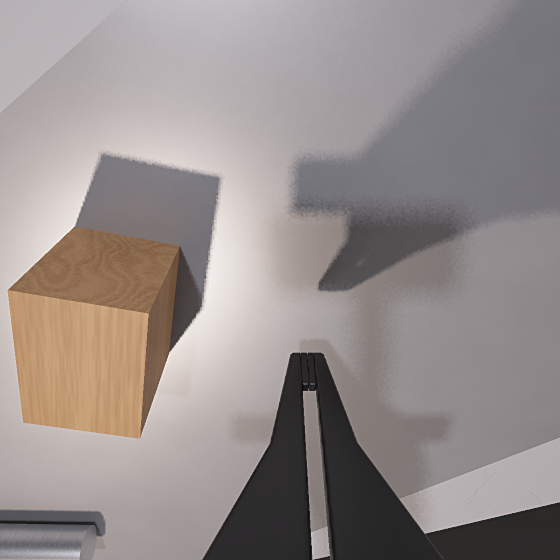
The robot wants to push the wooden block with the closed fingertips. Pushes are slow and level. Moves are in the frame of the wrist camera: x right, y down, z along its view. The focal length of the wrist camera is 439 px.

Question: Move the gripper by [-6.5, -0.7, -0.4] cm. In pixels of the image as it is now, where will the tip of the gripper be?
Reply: [133, 337]

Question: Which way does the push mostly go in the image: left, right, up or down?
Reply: left

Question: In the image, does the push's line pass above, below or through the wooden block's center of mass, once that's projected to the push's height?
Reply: Through it

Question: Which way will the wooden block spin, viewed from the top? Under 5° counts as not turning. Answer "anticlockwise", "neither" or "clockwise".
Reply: neither

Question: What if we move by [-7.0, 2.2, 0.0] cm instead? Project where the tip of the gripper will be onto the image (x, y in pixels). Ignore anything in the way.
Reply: [126, 411]

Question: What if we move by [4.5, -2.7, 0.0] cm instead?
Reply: [423, 286]

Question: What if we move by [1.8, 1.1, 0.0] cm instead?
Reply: [352, 383]
